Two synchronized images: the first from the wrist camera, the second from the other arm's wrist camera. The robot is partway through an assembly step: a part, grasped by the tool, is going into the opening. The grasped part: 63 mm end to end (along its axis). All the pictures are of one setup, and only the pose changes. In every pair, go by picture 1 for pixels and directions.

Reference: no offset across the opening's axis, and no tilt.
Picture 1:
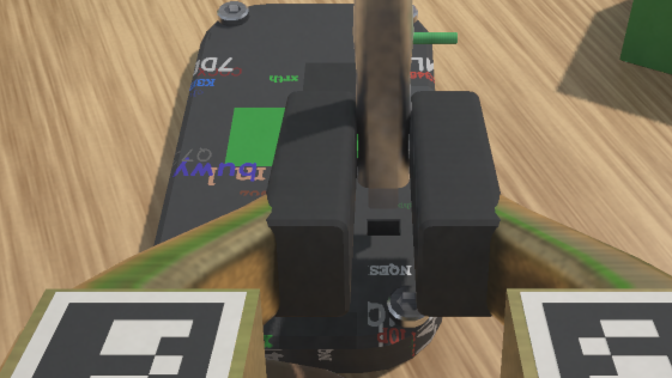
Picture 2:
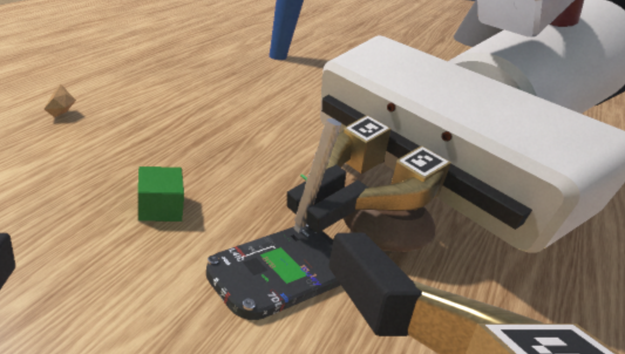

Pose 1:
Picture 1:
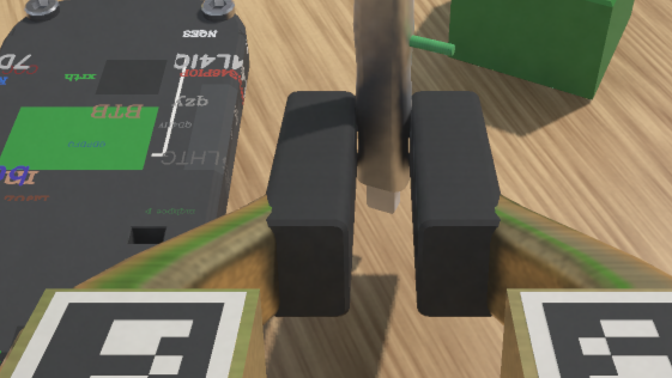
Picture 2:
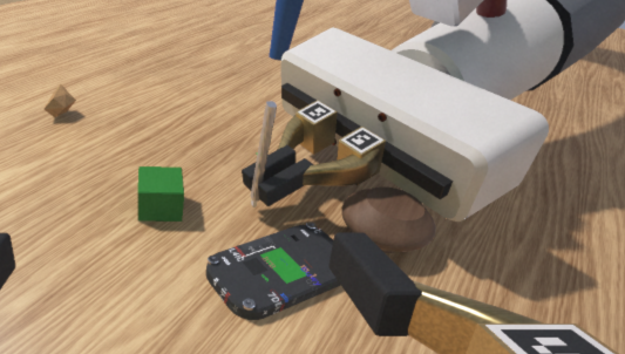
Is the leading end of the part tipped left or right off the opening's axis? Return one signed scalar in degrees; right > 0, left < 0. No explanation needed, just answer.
-0.6
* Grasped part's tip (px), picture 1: (383, 206)
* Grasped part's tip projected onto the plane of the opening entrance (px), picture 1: (383, 209)

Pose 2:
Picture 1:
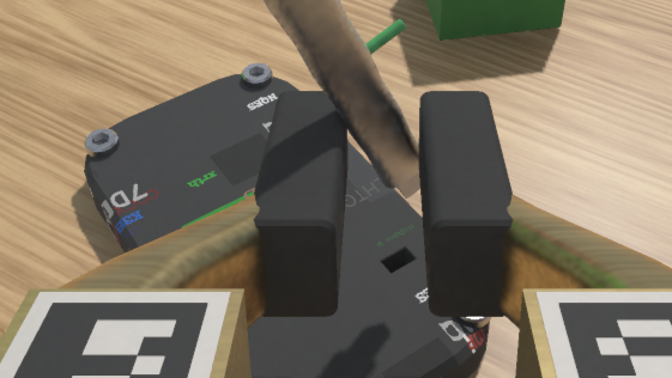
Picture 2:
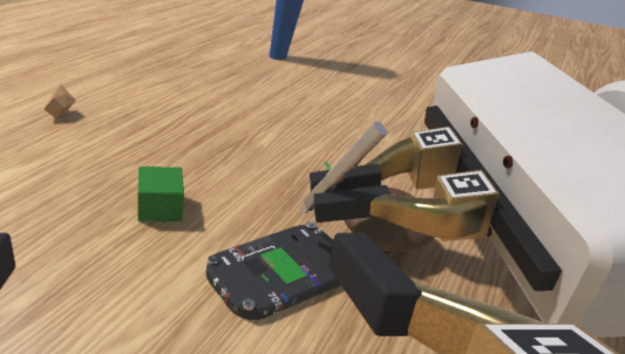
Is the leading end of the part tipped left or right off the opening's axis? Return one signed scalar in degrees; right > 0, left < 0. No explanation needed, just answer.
17.3
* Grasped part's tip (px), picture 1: (414, 186)
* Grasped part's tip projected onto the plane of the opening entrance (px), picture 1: (411, 259)

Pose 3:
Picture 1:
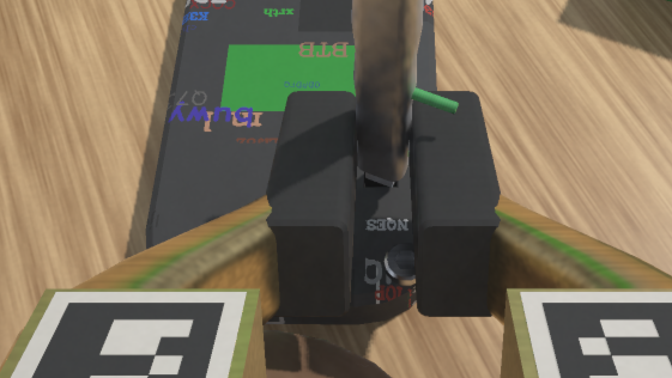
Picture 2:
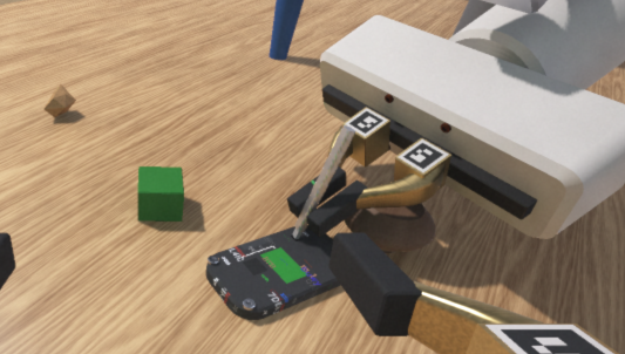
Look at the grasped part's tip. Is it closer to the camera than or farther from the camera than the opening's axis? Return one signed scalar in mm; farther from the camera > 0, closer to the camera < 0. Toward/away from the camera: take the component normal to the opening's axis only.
0
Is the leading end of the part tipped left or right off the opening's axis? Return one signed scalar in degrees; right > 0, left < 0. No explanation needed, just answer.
-0.5
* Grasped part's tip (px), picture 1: (381, 177)
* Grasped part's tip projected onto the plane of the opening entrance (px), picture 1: (381, 179)

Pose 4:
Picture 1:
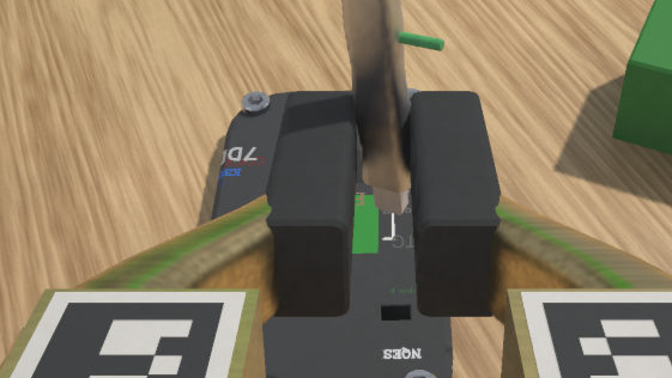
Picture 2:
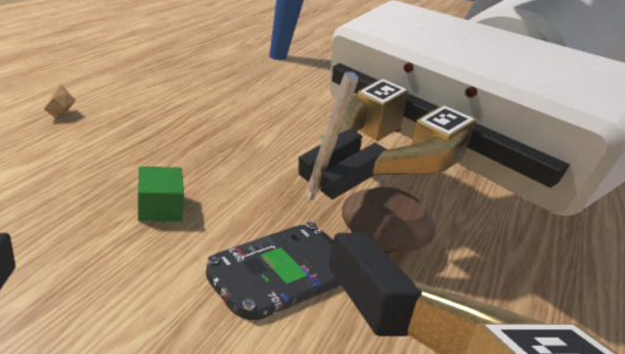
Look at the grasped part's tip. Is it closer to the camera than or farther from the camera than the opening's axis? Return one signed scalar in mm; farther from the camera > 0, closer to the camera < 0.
-1
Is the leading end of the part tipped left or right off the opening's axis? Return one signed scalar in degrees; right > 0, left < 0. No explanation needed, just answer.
2.8
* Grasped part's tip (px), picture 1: (391, 207)
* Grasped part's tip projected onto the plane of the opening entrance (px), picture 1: (395, 318)
